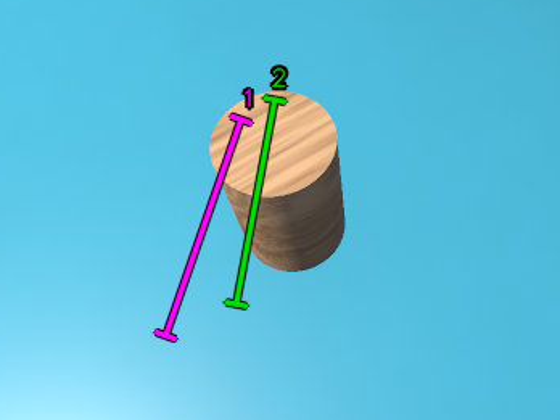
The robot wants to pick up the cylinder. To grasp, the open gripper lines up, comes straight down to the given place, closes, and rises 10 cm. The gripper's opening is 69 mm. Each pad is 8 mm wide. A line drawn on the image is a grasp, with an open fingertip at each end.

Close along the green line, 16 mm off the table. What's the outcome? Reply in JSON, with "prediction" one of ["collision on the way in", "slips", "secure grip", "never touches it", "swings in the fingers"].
{"prediction": "secure grip"}
